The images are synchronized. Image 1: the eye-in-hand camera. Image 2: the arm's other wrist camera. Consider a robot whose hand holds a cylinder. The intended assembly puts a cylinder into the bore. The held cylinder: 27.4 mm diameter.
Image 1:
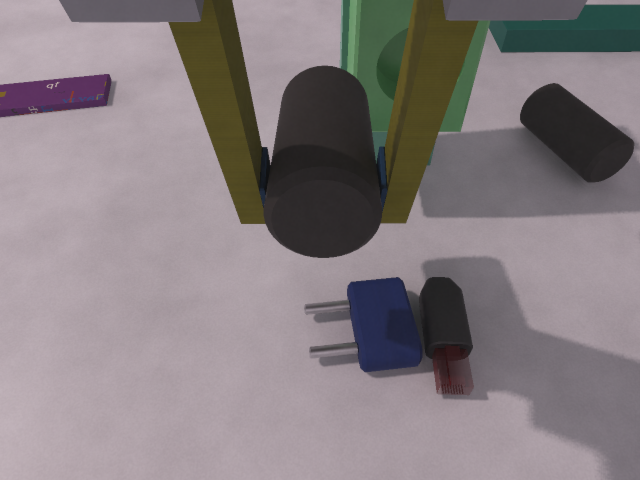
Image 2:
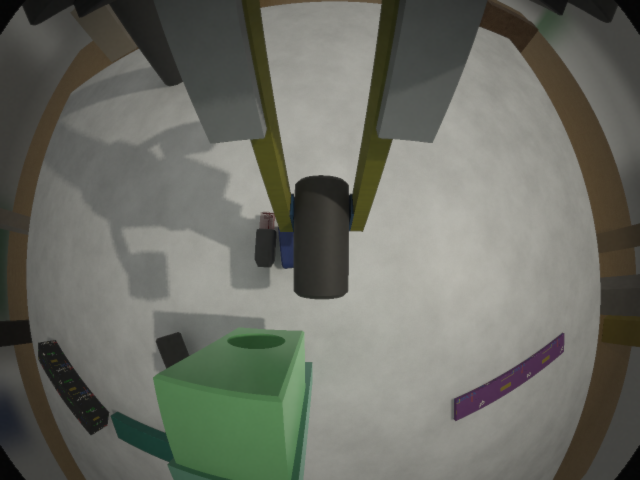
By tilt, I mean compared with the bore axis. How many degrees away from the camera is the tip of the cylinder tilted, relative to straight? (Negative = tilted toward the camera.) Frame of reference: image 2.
6.6°

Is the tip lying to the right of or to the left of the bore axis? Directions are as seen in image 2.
right

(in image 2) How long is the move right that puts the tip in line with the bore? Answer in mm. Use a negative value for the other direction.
-33

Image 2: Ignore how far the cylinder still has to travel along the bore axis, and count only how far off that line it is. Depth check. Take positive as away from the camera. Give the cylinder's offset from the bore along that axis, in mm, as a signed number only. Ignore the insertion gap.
-6

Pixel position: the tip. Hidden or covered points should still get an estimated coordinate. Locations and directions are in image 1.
(324,105)

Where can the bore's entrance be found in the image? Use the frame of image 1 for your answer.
(420,67)

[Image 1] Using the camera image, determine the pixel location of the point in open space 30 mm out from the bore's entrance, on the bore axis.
(433,117)

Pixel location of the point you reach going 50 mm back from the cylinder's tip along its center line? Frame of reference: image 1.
(322,203)

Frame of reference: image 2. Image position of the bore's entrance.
(256,340)

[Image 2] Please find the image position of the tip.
(320,294)

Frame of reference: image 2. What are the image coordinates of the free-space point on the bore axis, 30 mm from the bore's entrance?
(255,284)

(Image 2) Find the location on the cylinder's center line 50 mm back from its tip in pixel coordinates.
(321,194)

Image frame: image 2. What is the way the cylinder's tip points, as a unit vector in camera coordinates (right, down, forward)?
[-0.01, 1.00, -0.04]

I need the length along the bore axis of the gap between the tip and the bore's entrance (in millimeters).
26 mm

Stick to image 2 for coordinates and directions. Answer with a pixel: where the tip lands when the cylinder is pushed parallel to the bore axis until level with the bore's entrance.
(320,343)

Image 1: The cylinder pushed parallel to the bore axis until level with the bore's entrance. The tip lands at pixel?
(324,64)

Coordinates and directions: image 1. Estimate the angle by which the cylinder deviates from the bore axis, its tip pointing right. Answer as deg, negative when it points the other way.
-0.7
